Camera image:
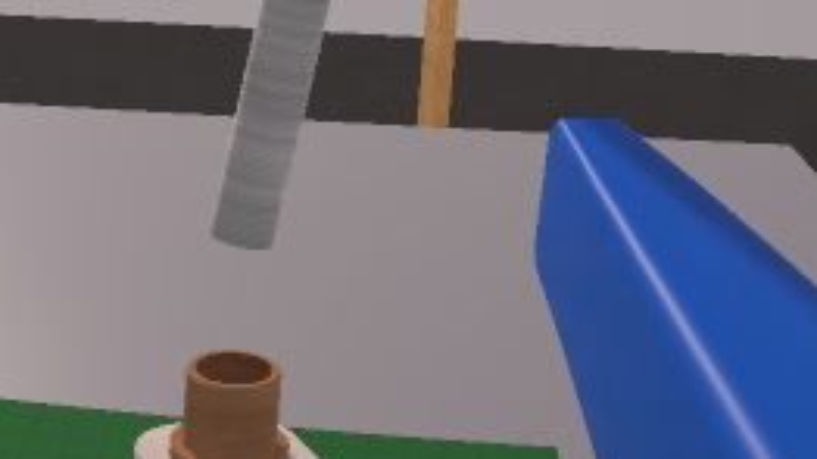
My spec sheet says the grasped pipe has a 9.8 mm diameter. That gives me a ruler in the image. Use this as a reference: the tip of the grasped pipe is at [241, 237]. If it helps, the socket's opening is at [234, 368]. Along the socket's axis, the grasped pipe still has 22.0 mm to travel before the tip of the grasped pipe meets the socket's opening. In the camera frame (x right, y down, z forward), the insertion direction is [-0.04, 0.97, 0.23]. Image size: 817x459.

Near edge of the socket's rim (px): [233, 384]
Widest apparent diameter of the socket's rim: 78 px
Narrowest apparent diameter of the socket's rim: 32 px
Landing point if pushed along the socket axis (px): [233, 372]
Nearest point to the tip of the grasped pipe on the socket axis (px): [241, 234]

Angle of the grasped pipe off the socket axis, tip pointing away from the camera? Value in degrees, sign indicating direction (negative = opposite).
-2

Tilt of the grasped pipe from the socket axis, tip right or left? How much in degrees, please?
Left, 10°
